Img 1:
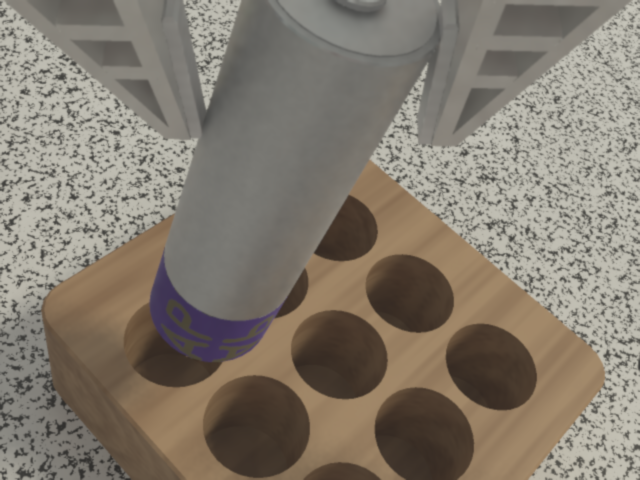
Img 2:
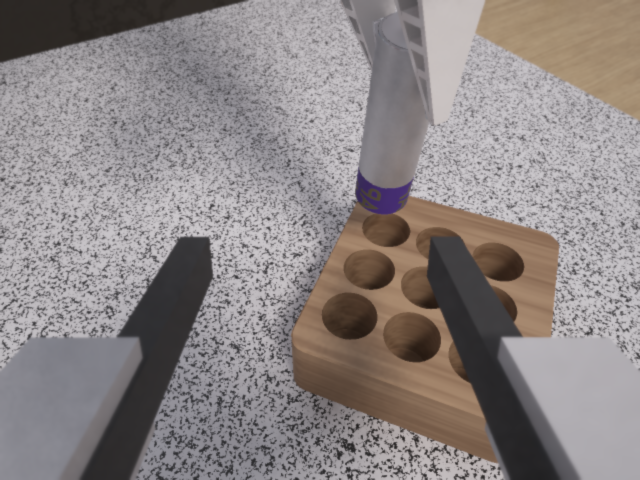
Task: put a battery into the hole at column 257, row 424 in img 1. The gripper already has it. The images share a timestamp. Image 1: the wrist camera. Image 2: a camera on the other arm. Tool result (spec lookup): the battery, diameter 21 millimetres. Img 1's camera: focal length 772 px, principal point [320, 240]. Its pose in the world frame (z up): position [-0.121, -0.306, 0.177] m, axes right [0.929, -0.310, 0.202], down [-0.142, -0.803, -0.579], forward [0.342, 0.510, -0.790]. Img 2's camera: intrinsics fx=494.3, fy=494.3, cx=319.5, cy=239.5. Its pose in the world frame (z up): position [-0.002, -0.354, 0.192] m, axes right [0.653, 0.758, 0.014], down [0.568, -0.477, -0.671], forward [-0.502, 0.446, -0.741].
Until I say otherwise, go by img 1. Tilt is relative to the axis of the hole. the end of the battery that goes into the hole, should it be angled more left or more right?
right
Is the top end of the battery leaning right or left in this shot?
Right.
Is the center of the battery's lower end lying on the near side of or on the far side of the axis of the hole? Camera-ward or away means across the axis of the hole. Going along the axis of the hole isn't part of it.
Far side
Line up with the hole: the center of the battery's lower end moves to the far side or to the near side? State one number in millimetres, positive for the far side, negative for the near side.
-6.5
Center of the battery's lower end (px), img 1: [210, 307]
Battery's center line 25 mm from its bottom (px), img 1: [245, 228]
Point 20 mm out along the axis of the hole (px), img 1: [272, 380]
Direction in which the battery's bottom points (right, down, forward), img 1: [-0.32, 0.54, 0.78]
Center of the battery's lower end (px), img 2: [381, 194]
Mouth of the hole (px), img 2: [369, 268]
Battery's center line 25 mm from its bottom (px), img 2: [391, 147]
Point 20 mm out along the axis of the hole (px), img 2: [373, 236]
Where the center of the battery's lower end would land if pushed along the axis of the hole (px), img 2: [374, 242]
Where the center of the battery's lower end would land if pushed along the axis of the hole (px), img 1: [197, 378]
